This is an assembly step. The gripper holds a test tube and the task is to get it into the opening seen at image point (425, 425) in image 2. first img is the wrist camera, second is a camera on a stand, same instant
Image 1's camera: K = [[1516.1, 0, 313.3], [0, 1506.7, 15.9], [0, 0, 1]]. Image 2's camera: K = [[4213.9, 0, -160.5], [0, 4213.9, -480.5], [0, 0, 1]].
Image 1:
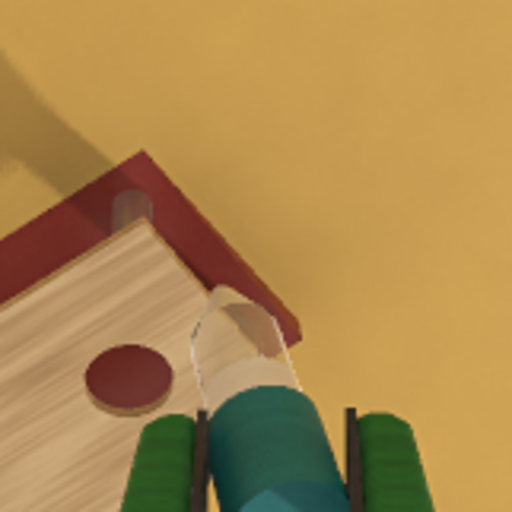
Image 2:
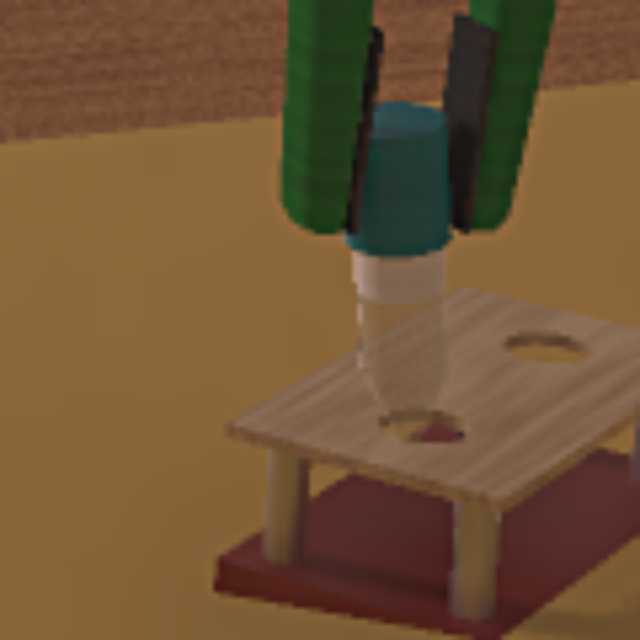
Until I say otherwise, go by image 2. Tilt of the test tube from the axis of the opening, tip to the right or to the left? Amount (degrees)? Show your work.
Tip at [409, 441]
30 mm back along its center line: [395, 186]
If it were straight, that would be at [425, 182]
The difference has a component of 29.2 px to the left
At about 9.2 px/mm, that's 29.2 / 9.2 = 3.2 mm
Its tail end leans asin(3.2 / 30) = 6° that way, so its tip points to the right
Answer: right, 6°
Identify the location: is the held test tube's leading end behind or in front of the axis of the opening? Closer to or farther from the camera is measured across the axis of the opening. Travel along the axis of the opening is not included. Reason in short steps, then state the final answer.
Image 2: tip at [409, 441], opening at [425, 425]
Image 1: tip at [221, 294], opening at [129, 381]
Let g be the gap along the axis, d the offset away from image 2's camera, and s the offset to the right in image 2
s ≈ -1.6 mm
In image 2 it looks -1.9 mm out along the axis: 0.93 g + 0.36 d = -1.9
In image 1 it looks 10.2 mm across the axis (right is positive): -0.47 d - 0.88 s = 10.2
Solving: g = 5.2 mm, d = -18.7 mm
Answer: in front
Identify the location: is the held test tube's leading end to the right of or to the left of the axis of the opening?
left
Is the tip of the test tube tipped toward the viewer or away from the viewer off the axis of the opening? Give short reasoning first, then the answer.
If it were straight, the test tube would be seen about 69° from end-on
It's seen about 66° from end-on
Its tail end leans 69 - 66 = 3° toward the viewer, so its tip points away from the viewer
Answer: away
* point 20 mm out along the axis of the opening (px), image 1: [128, 498]
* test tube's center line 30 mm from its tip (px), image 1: [274, 474]
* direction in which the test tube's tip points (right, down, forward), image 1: [-0.22, -0.41, 0.89]
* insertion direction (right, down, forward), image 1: [-0.11, -0.41, 0.91]
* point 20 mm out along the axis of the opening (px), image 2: [435, 260]
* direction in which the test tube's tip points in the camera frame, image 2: [0.08, 0.98, 0.20]
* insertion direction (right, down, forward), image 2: [-0.03, 0.99, 0.17]
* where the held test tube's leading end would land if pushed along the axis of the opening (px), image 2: [407, 486]
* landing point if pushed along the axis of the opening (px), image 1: [218, 268]
